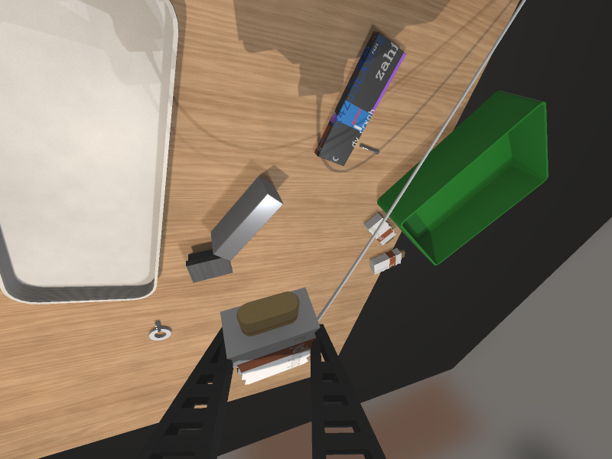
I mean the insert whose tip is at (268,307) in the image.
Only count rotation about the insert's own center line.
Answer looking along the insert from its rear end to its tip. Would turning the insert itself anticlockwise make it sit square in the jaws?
Yes
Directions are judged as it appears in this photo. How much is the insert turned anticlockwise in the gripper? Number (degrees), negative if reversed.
+19
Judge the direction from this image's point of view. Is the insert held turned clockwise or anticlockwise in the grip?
Anticlockwise
